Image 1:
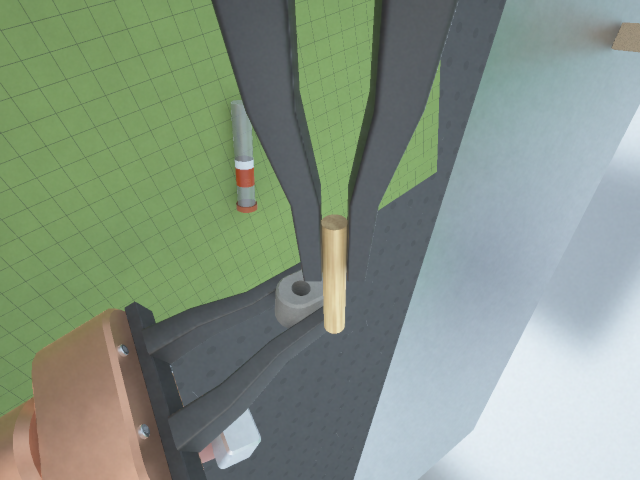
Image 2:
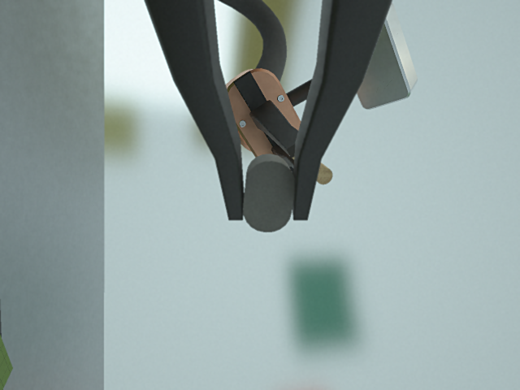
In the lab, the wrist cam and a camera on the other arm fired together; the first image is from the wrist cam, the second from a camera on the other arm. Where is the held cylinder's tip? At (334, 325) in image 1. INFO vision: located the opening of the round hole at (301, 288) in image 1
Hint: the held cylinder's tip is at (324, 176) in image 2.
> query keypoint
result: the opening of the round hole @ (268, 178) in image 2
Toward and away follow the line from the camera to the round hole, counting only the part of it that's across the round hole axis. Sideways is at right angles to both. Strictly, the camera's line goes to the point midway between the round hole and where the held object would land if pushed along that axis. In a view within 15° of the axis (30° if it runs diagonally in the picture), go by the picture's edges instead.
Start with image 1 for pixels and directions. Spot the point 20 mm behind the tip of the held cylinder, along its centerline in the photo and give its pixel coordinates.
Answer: (334, 286)
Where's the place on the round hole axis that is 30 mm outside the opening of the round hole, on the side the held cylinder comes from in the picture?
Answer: (308, 234)
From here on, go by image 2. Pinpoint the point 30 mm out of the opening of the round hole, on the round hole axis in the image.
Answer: (265, 164)
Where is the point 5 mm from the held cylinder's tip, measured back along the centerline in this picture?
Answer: (320, 172)
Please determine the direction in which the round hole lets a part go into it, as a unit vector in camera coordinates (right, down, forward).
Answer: [0.05, 0.30, -0.95]
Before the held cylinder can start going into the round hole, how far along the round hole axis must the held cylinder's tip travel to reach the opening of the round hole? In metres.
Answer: 0.0057 m
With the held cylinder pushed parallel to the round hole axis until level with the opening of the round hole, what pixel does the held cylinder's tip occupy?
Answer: (327, 179)
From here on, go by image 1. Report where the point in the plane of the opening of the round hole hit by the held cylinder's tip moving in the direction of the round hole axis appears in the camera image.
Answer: (332, 333)
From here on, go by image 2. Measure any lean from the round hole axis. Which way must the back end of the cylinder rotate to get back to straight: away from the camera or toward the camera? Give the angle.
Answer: Away from the camera, 8.3°
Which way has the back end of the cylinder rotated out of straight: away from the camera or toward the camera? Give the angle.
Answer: Toward the camera, 8.3°
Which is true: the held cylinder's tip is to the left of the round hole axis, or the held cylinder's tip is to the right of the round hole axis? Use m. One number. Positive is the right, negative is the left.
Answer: 0.0199
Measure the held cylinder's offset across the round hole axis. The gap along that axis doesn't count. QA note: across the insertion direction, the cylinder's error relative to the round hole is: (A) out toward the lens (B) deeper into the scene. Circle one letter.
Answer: B
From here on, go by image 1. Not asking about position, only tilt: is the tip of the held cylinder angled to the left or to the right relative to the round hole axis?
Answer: right
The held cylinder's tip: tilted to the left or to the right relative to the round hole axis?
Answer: right
